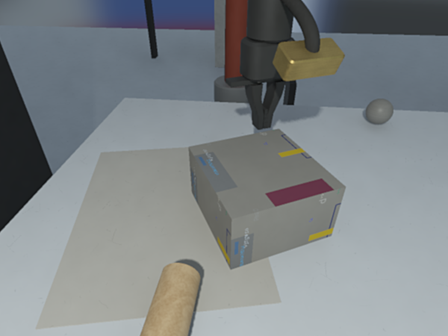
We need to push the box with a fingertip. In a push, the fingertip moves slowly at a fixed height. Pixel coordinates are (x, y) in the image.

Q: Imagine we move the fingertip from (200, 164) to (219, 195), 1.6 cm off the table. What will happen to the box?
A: It slides, and turns counterclockwise by about 10° (seen from above).
